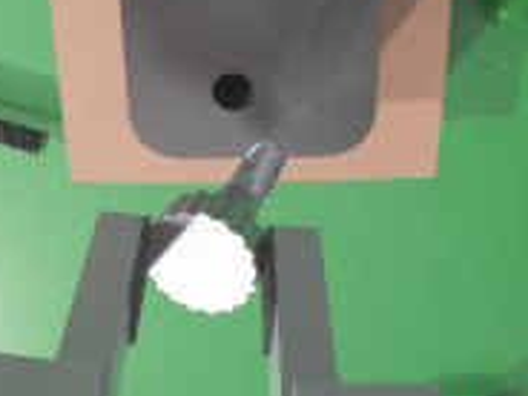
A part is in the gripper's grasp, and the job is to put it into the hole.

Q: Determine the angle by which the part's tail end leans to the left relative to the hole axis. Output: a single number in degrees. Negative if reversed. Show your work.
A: Tip at (269, 158)
30 mm back along its center line: (215, 238)
If it were straight, that would be at (273, 246)
The difference has a component of 58.2 px to the left
At about 6.09 px/mm, that's 58.2 / 6.09 = 9.6 mm
Its tail end leans asin(9.6 / 30) = 19° that way, so its tip points to the right
Final answer: 19
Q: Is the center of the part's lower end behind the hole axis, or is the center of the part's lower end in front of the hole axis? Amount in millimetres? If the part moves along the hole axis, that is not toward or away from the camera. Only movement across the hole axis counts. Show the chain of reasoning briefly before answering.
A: Tip at (269, 158), hole at (232, 92)
Gap along the axis ≈ 8.5 mm
Pushed straight in, it lands at (268, 138)
Its miss has a component of 46.4 px away from the viewer
Scale that way ≈ 4.41 px/mm
Offset = 46.4 / 4.41 = 10.5 mm
Final answer: behind, 10.5 mm
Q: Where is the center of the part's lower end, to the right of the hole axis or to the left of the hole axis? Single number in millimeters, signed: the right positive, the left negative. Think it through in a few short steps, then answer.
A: Tip at (269, 158), hole at (232, 92)
Gap along the axis ≈ 8.5 mm
Pushed straight in, it lands at (268, 138)
Its miss has a component of 35.0 px to the right
Scale that way ≈ 4.91 px/mm
Offset = 35.0 / 4.91 = 7.1 mm
Final answer: 7.1
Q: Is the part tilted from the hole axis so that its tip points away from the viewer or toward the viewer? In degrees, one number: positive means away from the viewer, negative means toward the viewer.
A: 1
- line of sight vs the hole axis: 24°
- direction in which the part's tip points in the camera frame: [0.36, -0.33, 0.87]
